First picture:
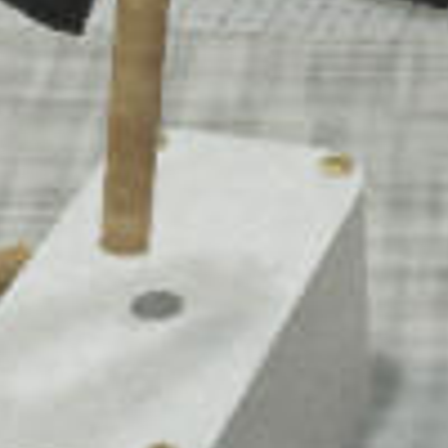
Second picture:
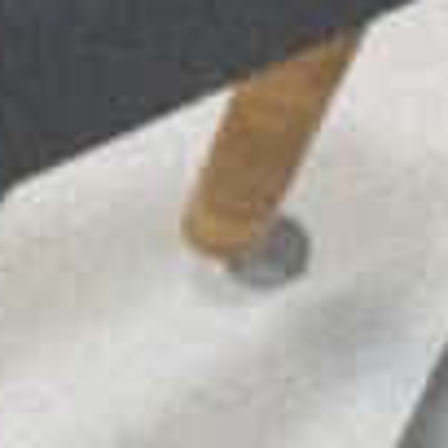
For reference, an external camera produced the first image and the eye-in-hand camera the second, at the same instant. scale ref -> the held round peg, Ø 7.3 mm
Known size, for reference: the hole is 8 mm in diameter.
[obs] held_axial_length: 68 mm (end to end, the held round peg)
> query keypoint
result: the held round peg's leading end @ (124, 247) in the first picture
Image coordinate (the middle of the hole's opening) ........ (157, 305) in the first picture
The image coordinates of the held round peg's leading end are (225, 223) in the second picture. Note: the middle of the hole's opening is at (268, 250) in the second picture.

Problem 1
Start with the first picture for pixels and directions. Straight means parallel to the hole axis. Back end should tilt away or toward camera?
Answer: toward

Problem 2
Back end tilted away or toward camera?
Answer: away

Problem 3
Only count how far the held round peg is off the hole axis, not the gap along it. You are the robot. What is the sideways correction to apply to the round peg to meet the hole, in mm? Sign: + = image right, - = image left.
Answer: +4.0 mm

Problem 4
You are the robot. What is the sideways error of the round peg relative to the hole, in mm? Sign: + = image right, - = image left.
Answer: -4.0 mm

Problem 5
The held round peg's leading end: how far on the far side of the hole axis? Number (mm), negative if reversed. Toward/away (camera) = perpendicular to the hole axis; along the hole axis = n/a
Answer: -2.1

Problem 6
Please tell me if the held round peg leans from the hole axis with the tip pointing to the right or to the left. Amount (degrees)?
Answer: 8 degrees left

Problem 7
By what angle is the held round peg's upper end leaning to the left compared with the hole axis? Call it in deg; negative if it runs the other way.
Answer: -8
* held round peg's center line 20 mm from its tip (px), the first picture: (134, 119)
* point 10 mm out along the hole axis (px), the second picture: (275, 211)
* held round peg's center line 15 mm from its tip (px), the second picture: (264, 135)
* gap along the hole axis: 12.0 mm
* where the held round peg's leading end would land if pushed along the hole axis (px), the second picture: (220, 270)
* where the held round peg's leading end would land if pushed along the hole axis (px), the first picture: (131, 315)

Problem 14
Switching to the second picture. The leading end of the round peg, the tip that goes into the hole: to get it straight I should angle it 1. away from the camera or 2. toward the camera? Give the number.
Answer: 1

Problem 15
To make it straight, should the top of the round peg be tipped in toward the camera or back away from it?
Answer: It should be tipped 7 degrees in toward the camera.

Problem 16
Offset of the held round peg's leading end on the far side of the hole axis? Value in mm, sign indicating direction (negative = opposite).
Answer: -2.1

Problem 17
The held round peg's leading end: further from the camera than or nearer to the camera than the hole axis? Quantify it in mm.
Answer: 2.1 mm nearer

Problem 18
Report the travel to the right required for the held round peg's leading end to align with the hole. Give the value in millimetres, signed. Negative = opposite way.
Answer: 4.0
